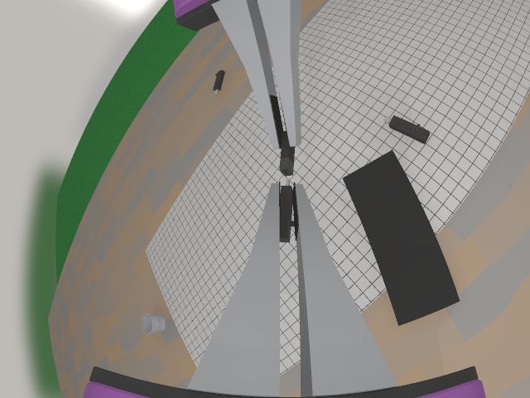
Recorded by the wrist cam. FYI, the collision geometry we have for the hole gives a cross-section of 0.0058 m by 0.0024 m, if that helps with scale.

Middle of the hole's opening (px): [286, 172]
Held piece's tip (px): [288, 179]
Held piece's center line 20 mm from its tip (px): [285, 210]
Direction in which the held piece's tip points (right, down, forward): [0.11, -0.91, 0.39]
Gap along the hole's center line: 5.3 mm
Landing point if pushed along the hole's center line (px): [288, 171]
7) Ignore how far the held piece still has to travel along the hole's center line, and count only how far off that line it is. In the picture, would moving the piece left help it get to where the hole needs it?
Yes
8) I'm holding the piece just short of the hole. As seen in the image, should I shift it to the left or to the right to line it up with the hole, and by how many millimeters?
To the left, 1.5 mm
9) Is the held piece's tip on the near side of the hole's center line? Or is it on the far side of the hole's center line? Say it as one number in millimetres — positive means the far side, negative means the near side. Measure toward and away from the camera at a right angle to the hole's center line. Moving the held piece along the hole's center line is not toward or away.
-0.9
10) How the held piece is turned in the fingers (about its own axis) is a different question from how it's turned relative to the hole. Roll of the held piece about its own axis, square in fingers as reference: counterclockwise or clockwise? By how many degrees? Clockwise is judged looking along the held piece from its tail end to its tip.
Hard to tell from this view: probably between 29° clockwise and 26° counterclockwise. A closer look or another angle would help.
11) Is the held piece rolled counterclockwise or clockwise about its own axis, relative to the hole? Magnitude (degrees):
Hard to tell from this view: probably between 58° clockwise and 3° clockwise. A closer look or another angle would help.
